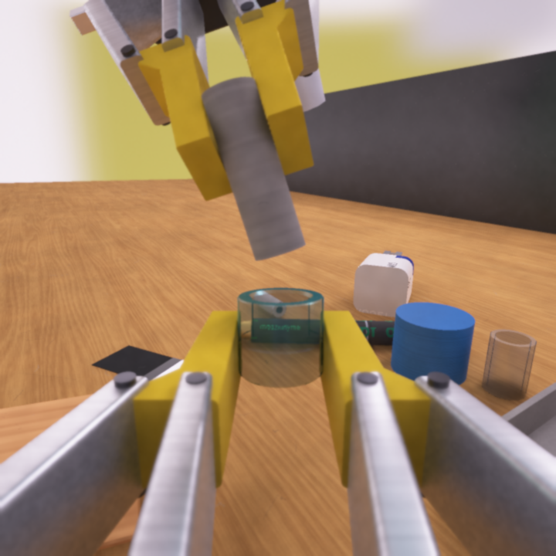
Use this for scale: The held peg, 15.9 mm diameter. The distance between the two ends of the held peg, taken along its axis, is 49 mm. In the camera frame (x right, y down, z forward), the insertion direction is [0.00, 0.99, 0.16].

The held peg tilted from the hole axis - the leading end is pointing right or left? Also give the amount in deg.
right, 18 degrees

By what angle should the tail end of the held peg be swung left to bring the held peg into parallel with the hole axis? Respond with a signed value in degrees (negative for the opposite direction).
-18

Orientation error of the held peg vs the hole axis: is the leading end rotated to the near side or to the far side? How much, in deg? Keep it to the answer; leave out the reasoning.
0 degrees
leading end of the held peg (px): [280, 252]
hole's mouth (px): [280, 295]
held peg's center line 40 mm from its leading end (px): [237, 119]
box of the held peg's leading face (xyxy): [255, 243, 305, 260]
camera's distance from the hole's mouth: 12.8 cm
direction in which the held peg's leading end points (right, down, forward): [0.31, 0.94, 0.15]
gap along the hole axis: 0.013 m
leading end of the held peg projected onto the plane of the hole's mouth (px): [280, 295]
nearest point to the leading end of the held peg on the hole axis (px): [280, 252]
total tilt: 18 degrees
